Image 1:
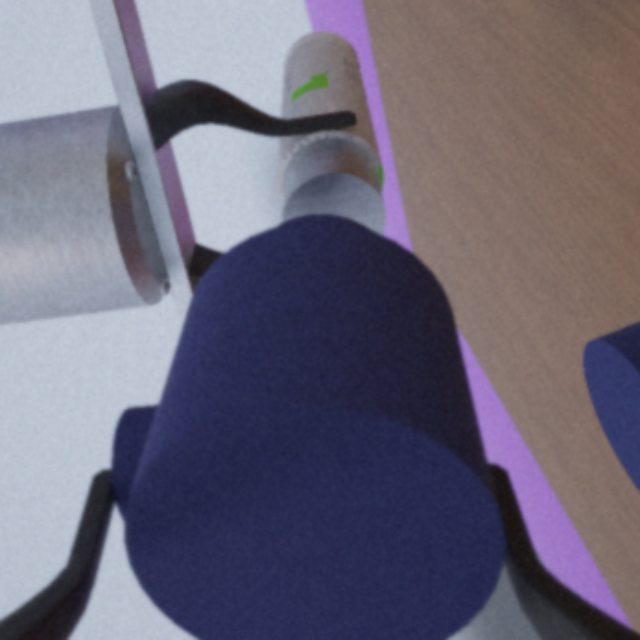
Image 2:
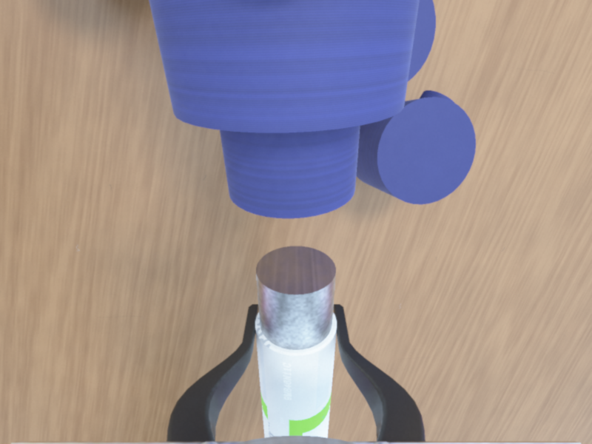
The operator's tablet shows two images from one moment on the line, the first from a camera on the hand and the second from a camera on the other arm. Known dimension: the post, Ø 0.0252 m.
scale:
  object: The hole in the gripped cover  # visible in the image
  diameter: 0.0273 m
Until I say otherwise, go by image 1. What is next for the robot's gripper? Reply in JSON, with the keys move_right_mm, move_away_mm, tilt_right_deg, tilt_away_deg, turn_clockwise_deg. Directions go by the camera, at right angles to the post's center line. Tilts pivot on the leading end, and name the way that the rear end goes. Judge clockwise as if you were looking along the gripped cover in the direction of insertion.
{"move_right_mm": 3.8, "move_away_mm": 0.7, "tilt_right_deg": 2, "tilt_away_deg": 1, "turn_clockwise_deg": 0}
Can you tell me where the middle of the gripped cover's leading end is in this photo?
[321, 282]
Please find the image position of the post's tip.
[334, 221]
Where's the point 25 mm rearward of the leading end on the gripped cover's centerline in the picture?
[318, 353]
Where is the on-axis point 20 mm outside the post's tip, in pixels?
[337, 263]
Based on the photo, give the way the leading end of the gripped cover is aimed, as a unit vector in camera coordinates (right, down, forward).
[0.07, -0.47, 0.88]
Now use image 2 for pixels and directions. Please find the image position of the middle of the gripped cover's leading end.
[292, 187]
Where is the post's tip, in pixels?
[296, 267]
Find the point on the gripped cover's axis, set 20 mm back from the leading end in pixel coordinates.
[289, 108]
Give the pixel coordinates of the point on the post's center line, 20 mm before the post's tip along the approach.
[296, 211]
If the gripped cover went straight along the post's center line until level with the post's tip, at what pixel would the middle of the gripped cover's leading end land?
[292, 275]
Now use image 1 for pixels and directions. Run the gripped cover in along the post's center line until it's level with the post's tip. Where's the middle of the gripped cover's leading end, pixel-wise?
[318, 219]
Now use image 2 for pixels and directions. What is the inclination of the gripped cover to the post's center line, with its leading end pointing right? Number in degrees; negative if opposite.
+1
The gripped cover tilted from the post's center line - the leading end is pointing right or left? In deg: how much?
1° right
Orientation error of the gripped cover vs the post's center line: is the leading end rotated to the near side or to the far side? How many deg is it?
2° to the far side
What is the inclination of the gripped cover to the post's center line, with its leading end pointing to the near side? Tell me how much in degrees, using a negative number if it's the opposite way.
-2
